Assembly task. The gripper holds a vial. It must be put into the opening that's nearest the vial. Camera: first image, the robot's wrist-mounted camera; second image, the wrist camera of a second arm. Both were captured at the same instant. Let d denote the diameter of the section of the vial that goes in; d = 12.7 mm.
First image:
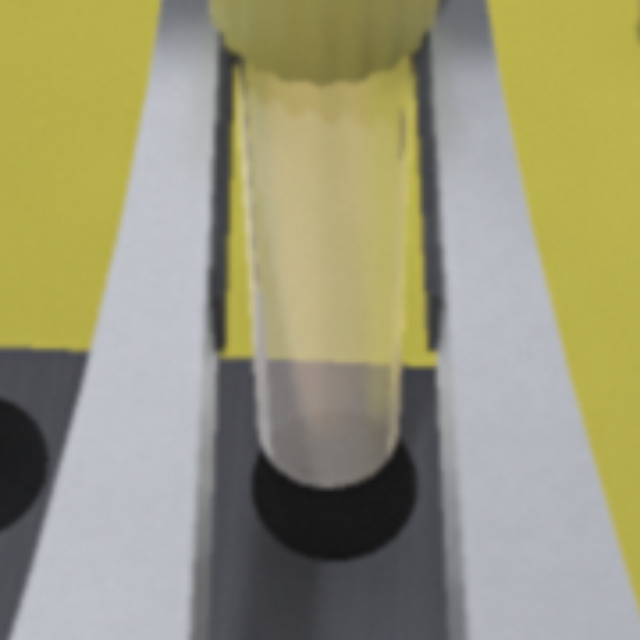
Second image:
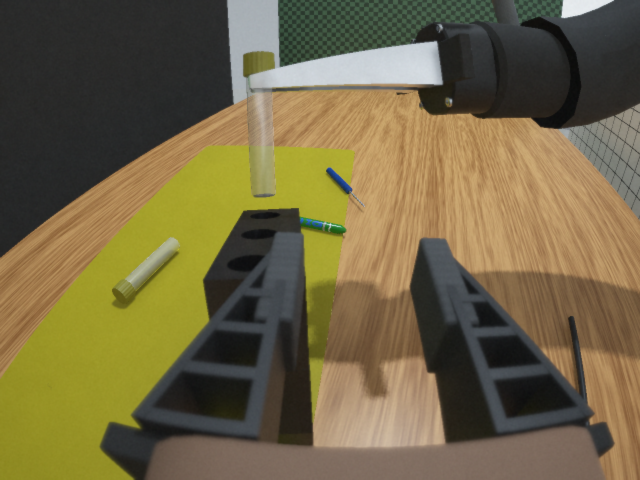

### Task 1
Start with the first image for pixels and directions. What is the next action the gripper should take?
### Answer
It's lined up and straight, so push it straight in.
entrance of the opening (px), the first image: (334, 484)
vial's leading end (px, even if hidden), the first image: (328, 428)
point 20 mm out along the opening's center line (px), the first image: (334, 378)
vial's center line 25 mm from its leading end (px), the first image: (327, 280)
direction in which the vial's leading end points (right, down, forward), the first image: [0.00, 0.60, 0.80]
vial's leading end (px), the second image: (263, 195)
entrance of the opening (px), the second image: (265, 215)
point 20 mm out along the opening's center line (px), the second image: (263, 177)
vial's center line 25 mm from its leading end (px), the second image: (261, 146)
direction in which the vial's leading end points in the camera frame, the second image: [0.02, 0.96, 0.29]
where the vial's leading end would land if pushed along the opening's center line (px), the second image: (264, 215)
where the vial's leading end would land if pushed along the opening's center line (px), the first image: (328, 482)
